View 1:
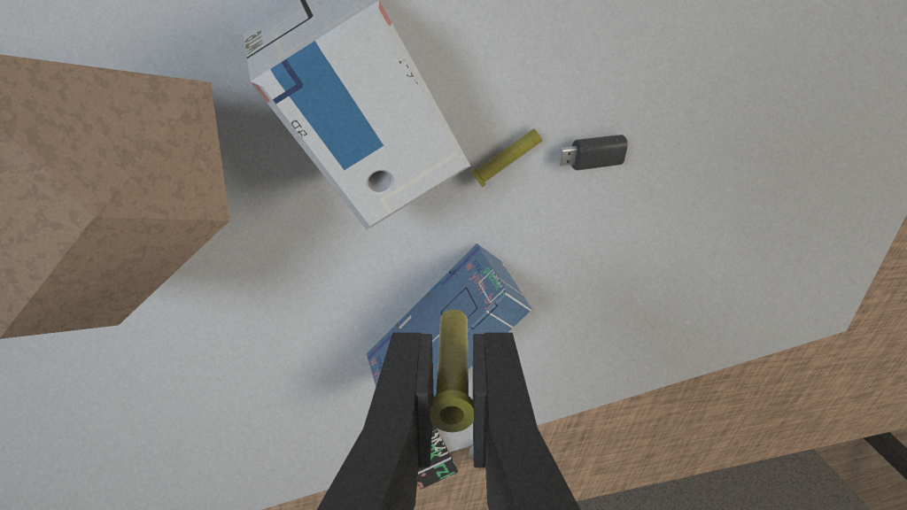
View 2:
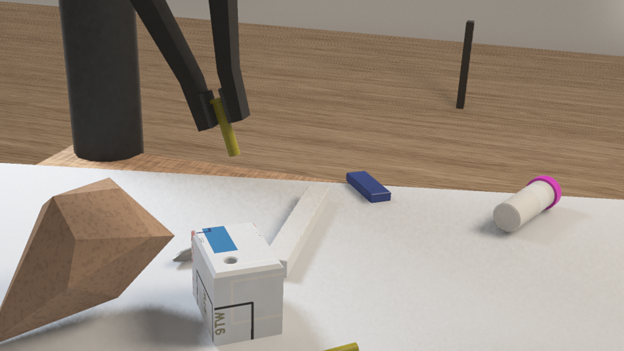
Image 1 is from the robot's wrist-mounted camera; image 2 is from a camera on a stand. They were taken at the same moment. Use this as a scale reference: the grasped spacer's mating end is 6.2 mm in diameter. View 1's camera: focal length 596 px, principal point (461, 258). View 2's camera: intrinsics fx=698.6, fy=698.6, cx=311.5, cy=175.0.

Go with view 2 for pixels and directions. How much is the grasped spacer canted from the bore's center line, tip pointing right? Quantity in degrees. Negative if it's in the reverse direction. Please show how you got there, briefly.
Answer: Tip at (234, 155)
30 mm back along its center line: (217, 98)
If it were straight, that would be at (234, 98)
The difference has a component of 17.1 px left
At about 2.03 px/mm, that's 17.1 / 2.03 = 8.4 mm
Its back end leans asin(8.4 / 30) = 16° that way, so its tip points right
Final answer: 16
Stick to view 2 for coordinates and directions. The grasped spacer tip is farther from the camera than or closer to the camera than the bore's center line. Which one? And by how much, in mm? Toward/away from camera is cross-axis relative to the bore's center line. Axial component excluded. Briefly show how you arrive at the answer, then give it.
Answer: View 2: tip at (234, 155), bore at (230, 260)
View 1: tip at (453, 321), bore at (380, 182)
Let g be the gap along the axis, d the offset away from view 2's camera, and s the offset to the right in view 2
s ≈ 2.5 mm
In view 2 it looks 52.9 mm out along the axis: 0.88 g + 0.48 d = 52.9
In view 1 it looks 34.7 mm out along the axis: 0.52 g - 0.85 d + 0.08 s = 34.7
Solving: g = 61.7 mm, d = -2.9 mm
Final answer: closer, 2.9 mm
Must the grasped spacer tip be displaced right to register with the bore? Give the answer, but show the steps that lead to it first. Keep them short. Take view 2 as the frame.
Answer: Tip at (234, 155), bore at (230, 260)
Gap along the axis ≈ 62.0 mm
Pushed straight in, it lands at (234, 262)
Its miss has a component of 4.5 px right
Scale that way ≈ 1.85 px/mm
Offset = 4.5 / 1.85 = 2.4 mm
Final answer: no
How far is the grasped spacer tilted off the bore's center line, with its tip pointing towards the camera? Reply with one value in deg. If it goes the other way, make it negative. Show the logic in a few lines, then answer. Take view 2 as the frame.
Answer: If it were straight, the grasped spacer would be seen about 70° from end-on
It's seen about 83° from end-on
Its back end leans 83 - 70 = 13° farther from the camera, so its tip points closer to the camera
Final answer: 13
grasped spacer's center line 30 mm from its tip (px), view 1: (451, 415)
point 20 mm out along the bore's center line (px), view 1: (396, 217)
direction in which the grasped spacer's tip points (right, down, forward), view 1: [0.00, -0.48, 0.88]
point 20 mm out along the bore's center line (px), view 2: (230, 227)
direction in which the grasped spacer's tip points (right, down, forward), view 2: [0.27, 0.95, 0.19]
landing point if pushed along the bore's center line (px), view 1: (390, 188)
